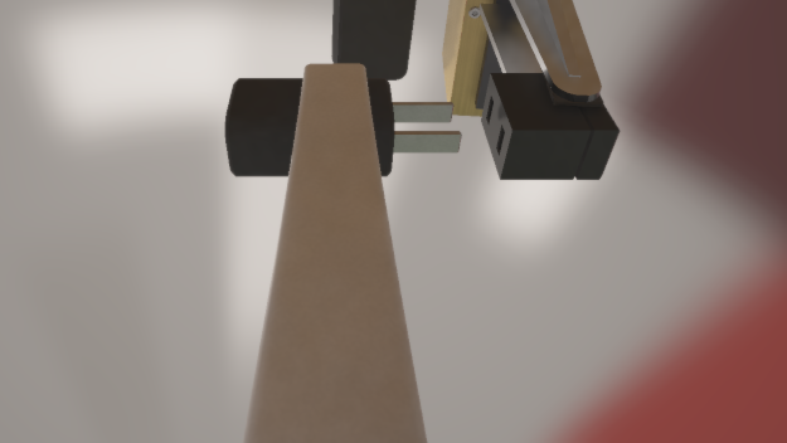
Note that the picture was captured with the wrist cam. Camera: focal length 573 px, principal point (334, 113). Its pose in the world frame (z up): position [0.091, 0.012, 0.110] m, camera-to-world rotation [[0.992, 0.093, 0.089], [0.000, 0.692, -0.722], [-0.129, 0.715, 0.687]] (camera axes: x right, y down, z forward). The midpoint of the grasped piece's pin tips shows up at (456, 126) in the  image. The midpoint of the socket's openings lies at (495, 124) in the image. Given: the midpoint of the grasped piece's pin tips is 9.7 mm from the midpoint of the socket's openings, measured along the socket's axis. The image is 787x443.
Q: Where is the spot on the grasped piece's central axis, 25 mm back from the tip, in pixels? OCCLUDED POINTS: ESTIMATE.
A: (364, 126)
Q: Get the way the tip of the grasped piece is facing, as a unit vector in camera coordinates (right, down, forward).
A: [1.00, 0.00, 0.00]
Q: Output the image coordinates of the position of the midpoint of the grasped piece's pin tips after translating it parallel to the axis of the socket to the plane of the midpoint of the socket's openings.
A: (491, 126)
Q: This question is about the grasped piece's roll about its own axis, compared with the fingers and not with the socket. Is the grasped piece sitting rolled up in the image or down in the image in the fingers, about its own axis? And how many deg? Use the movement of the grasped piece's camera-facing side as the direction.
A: 0 degrees
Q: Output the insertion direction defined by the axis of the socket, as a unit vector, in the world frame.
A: [0.99, 0.00, -0.13]
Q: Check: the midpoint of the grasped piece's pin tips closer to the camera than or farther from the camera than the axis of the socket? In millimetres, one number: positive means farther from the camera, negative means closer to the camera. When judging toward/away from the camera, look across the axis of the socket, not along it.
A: +3
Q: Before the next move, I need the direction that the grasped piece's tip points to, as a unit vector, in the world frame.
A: [0.99, 0.00, -0.13]
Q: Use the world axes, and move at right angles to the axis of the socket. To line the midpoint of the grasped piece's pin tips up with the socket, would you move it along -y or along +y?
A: +y
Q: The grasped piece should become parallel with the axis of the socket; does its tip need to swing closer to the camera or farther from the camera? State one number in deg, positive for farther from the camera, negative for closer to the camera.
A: 0
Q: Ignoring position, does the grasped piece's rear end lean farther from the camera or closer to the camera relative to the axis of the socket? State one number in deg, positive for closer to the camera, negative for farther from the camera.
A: 0
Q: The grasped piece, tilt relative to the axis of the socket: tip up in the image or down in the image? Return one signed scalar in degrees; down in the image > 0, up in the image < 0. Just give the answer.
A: 0
